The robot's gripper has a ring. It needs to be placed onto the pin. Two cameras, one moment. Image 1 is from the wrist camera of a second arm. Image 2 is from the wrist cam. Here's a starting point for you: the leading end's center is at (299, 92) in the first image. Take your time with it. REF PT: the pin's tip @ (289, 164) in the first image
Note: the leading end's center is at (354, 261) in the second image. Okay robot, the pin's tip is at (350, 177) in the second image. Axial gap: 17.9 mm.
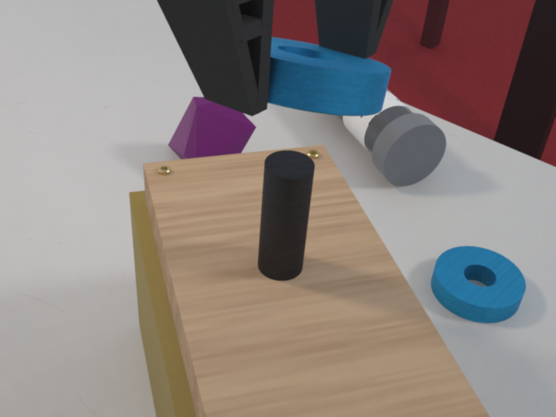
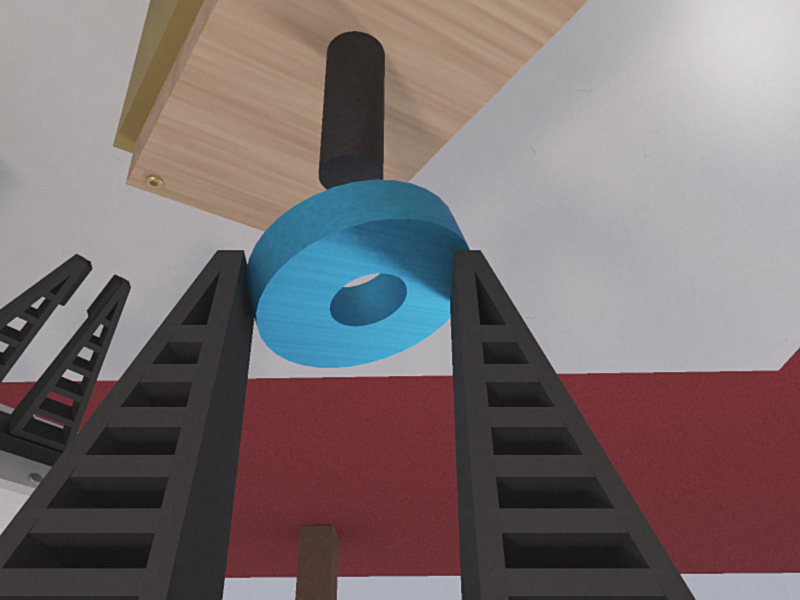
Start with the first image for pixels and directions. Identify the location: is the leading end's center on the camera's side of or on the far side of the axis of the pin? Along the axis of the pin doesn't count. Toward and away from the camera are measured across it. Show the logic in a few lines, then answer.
The first image: leading end at (299, 92), pin at (289, 164)
The second image: leading end at (354, 261), pin at (350, 177)
Let g be the gap along the axis, d the offset away from the first image's camera, and s the offset to the right in the first image
s ≈ 0.7 mm
In the first image it looks 15.3 mm out along the axis: 0.83 g + 0.56 d = 15.3
In the second image it looks 13.7 mm out along the axis: 0.76 g - 0.43 d + 0.48 s = 13.7
Solving: g = 18.0 mm, d = 0.7 mm
Answer: far side

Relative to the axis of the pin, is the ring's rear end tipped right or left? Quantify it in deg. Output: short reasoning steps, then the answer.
Leading end at (299, 92)
10 mm back along its center line: (308, 46)
If it were straight, that would be at (303, 49)
The difference has a component of 4.6 px right
At about 4.82 px/mm, that's 4.6 / 4.82 = 1.0 mm
Its rear end leans asin(1.0 / 10) = 6° that way, so its leading end points left
Answer: right, 6 degrees

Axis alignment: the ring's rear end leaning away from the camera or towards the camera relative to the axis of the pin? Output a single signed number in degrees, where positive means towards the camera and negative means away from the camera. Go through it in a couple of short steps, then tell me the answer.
If it were straight, the ring would be seen about 62° from end-on
It's seen about 80° from end-on
Its rear end leans 80 - 62 = 18° away from the camera, so its leading end points towards the camera
Answer: -18
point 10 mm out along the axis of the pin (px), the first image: (293, 126)
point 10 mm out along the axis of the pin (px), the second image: (349, 222)
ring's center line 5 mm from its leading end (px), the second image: (362, 283)
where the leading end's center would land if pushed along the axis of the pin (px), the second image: (357, 177)
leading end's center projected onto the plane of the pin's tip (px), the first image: (292, 162)
